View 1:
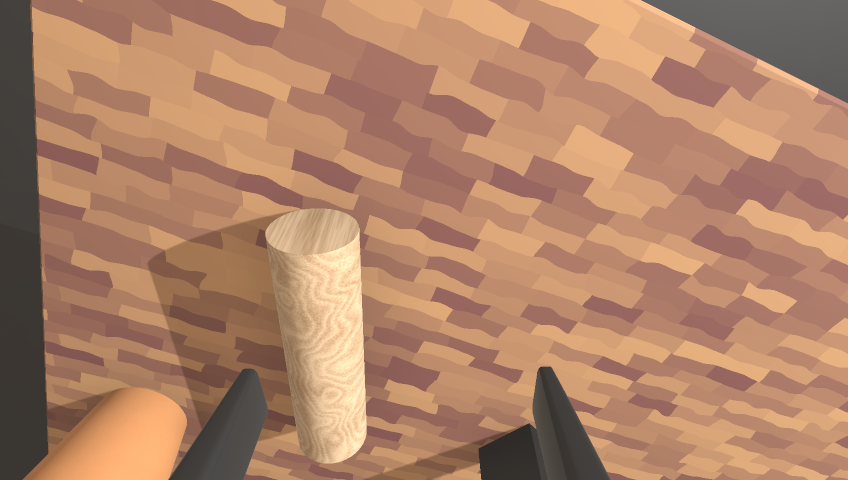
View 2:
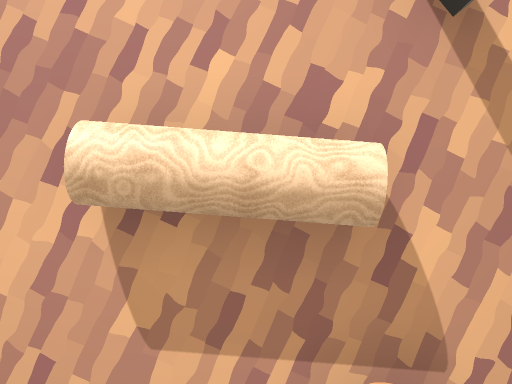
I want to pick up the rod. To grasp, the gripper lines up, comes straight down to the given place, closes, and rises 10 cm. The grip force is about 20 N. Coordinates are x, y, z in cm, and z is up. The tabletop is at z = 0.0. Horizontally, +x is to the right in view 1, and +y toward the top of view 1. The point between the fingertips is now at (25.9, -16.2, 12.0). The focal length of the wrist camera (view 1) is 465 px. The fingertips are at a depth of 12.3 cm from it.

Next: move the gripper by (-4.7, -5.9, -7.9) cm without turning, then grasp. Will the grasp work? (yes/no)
no

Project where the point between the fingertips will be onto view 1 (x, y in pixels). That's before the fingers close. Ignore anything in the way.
(312, 340)

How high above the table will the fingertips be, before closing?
4.1 cm
